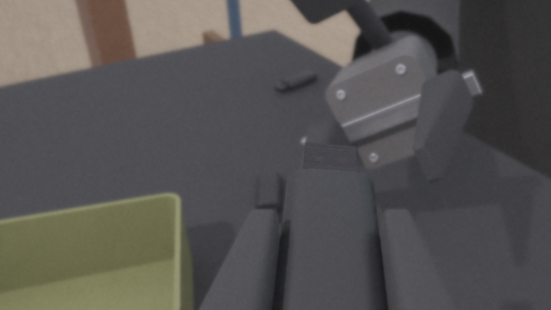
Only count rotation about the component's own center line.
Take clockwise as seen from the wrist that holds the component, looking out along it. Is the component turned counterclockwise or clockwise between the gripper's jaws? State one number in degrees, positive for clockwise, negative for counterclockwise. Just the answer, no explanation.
+6
